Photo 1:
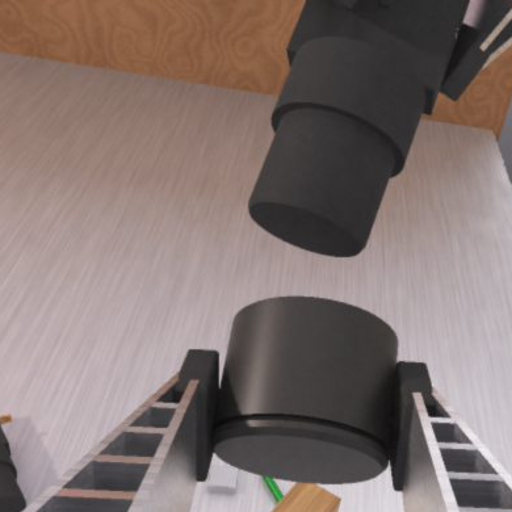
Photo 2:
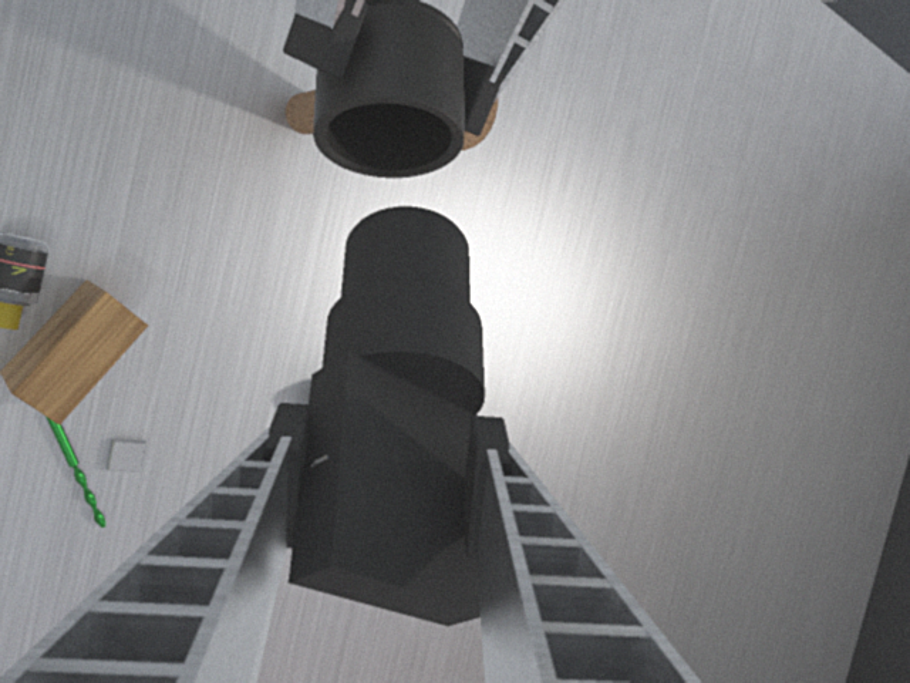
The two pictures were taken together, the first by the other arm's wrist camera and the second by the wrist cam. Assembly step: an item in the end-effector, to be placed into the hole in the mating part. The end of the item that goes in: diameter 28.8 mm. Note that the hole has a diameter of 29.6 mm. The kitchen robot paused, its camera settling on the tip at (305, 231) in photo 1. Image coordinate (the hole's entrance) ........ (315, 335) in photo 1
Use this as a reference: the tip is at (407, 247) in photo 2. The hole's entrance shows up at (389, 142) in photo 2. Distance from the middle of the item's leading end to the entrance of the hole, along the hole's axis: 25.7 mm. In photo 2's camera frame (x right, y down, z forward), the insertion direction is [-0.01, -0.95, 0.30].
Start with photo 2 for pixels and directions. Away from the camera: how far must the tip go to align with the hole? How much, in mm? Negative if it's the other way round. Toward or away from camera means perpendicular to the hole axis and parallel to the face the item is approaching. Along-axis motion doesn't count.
-3.2

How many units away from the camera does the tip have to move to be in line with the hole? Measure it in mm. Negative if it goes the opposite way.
-3.2

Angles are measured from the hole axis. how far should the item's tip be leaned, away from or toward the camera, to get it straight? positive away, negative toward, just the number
-18°

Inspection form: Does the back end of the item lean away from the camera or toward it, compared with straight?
The back end leans 18° toward the camera.

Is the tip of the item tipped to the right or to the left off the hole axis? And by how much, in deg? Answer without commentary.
right, 1 degree

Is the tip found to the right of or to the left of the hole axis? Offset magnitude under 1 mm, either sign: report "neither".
right

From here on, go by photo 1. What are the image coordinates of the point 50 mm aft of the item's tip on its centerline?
(372, 50)

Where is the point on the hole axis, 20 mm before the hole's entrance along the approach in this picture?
(326, 256)

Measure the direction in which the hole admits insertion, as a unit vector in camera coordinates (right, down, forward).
[-0.10, 0.89, -0.45]

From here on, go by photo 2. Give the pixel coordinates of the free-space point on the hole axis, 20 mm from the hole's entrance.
(388, 218)

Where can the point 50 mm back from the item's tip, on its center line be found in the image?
(401, 440)

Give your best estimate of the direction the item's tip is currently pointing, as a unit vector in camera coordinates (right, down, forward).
[-0.01, -0.82, 0.57]

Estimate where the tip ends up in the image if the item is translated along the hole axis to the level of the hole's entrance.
(408, 149)

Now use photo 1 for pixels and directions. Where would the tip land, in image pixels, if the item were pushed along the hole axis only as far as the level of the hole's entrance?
(289, 331)
